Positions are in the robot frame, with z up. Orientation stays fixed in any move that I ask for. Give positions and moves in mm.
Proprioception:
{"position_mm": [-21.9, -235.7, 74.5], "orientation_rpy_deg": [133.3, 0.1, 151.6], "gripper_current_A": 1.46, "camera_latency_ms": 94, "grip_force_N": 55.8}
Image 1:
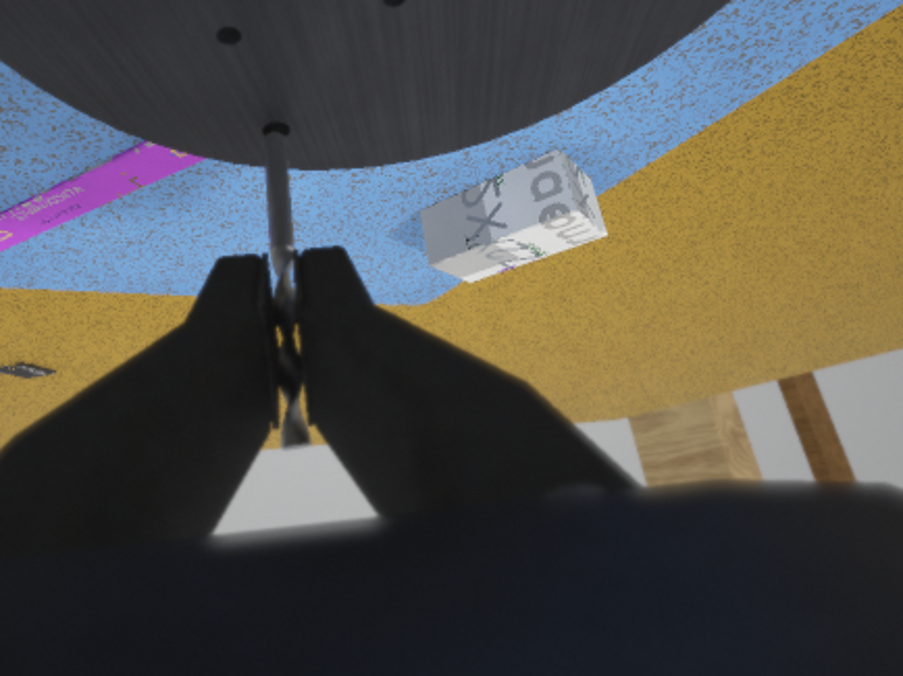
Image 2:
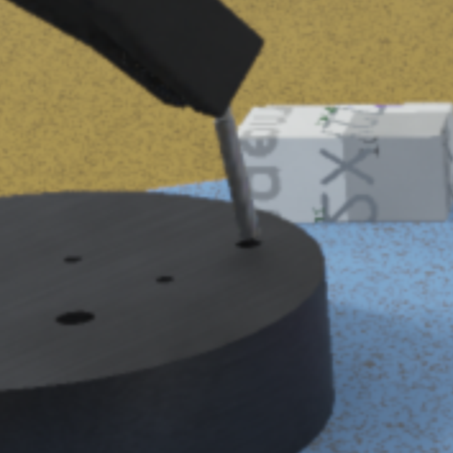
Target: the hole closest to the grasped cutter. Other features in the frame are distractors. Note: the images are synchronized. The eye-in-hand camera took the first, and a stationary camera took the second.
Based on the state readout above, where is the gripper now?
[-21.9, -235.7, 74.5]
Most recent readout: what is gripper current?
1.46 A
